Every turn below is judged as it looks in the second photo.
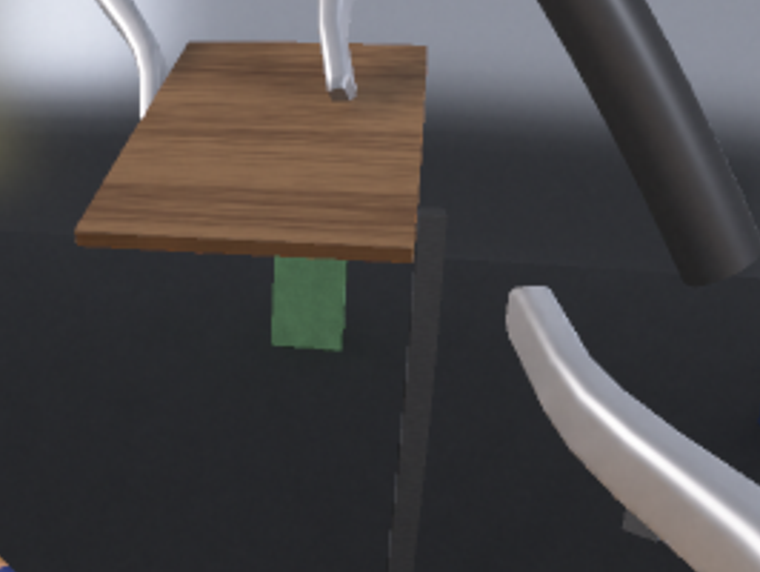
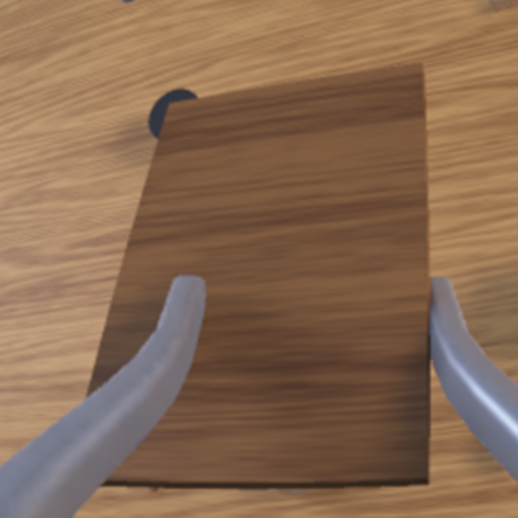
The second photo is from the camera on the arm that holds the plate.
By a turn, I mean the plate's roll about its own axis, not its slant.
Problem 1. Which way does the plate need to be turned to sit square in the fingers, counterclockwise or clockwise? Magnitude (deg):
15° clockwise
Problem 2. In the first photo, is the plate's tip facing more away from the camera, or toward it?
Toward
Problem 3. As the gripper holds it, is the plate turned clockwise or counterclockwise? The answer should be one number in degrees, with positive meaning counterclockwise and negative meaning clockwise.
15
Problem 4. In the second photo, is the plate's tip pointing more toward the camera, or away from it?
Away
